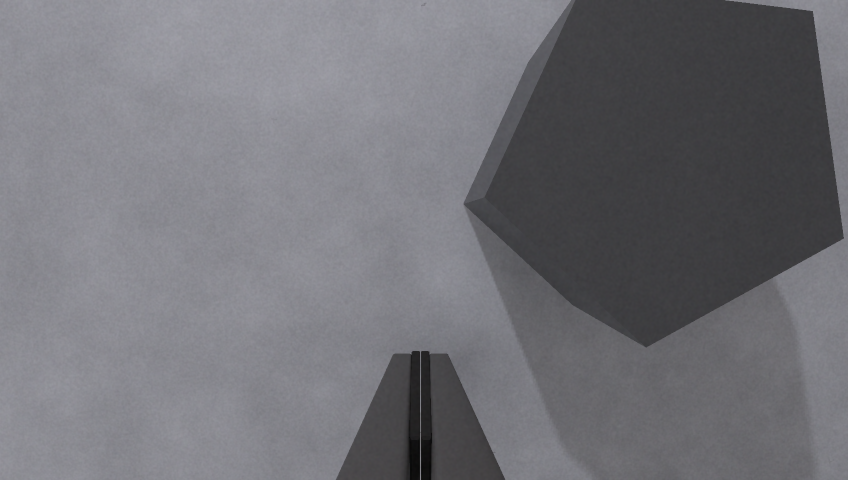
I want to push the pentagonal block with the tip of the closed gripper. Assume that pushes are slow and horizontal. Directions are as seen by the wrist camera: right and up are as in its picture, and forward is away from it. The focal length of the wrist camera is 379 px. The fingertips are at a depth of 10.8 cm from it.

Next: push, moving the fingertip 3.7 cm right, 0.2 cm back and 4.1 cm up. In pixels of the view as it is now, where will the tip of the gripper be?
[552, 227]

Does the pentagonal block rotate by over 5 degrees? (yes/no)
no
